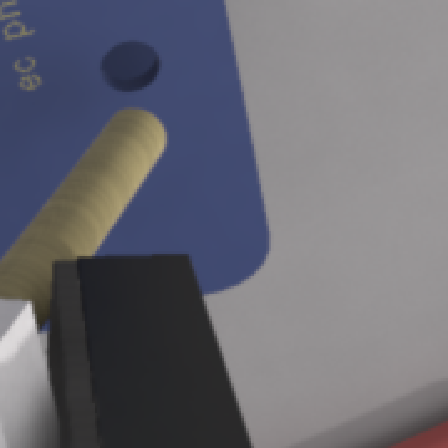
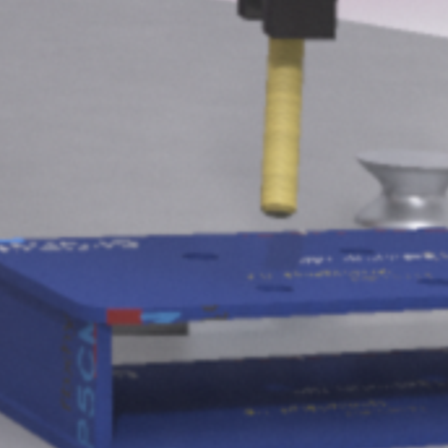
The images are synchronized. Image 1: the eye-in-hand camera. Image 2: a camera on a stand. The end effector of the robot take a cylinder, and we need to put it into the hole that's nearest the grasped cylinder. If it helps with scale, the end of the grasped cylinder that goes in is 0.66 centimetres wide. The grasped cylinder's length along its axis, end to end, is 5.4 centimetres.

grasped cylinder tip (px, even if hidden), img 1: (139,131)
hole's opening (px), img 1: (130,66)
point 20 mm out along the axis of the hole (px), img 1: (153,171)
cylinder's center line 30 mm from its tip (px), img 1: (30,281)
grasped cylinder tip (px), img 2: (278,214)
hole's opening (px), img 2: (274,288)
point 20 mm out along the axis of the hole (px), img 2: (277,178)
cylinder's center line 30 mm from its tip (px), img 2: (285,56)
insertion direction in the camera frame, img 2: [-0.06, 0.94, 0.32]
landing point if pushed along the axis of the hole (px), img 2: (275,287)
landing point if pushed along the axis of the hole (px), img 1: (124,63)
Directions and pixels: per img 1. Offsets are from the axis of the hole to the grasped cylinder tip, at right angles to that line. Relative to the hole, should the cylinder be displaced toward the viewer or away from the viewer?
Away from the viewer
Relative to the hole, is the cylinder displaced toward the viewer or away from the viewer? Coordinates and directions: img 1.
Toward the viewer
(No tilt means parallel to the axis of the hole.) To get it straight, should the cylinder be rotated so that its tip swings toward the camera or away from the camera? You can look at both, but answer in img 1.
Toward the camera
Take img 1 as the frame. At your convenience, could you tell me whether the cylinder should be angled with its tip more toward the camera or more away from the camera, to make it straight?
Toward
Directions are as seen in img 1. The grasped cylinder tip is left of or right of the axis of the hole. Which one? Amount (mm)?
left, 0.5 mm
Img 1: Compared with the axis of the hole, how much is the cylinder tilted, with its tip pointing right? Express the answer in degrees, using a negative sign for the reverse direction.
+24
